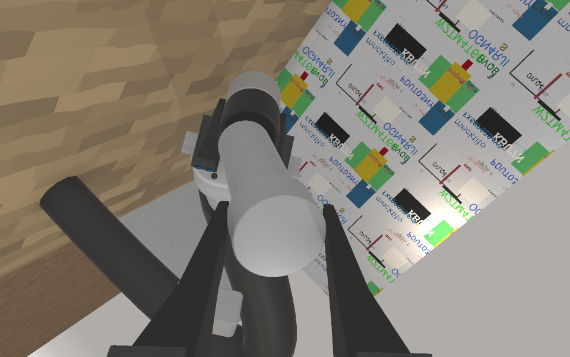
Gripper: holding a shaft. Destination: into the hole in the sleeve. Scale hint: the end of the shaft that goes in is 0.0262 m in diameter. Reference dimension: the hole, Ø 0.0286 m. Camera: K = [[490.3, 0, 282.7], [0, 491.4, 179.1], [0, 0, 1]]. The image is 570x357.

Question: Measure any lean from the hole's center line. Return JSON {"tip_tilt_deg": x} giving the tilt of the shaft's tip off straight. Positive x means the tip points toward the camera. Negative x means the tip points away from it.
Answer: {"tip_tilt_deg": -7}
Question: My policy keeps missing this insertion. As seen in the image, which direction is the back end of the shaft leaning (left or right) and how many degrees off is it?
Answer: Right, 12 degrees
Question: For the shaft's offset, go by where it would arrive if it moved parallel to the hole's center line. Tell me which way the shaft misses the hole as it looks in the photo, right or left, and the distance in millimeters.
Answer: Left, 2.0 millimeters
